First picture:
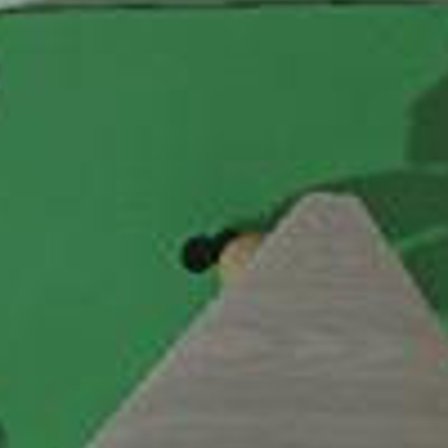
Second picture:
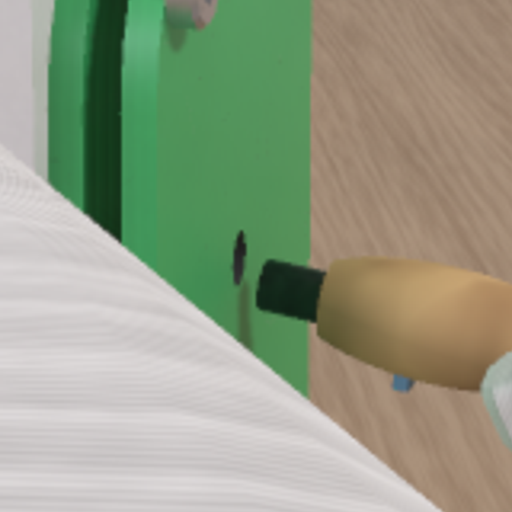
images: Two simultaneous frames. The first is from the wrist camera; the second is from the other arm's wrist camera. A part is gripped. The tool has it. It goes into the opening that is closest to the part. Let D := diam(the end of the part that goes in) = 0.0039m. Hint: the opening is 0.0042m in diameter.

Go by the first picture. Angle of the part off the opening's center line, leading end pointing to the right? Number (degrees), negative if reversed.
-6
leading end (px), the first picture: (224, 245)
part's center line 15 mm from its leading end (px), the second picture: (465, 330)
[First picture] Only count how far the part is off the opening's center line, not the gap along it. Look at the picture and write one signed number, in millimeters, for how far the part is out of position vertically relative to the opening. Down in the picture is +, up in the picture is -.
-1.1 mm
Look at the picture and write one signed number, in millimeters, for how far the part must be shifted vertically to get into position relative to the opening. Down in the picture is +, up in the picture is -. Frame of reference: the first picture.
+1.1 mm
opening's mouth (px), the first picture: (199, 254)
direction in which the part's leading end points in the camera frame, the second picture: [-0.89, -0.17, 0.42]
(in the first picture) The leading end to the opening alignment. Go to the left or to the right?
left
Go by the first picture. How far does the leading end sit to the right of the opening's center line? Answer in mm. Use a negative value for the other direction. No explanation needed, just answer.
2.3
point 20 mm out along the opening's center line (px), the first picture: (267, 320)
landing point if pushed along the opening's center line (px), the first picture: (220, 241)
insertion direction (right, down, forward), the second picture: [-0.93, -0.05, 0.37]
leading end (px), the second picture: (263, 284)
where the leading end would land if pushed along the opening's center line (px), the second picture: (242, 282)
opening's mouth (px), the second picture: (239, 258)
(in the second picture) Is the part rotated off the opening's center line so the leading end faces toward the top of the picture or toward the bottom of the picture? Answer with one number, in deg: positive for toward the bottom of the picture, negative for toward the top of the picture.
-7
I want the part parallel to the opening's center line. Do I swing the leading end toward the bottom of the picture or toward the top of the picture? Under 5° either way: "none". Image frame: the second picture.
down
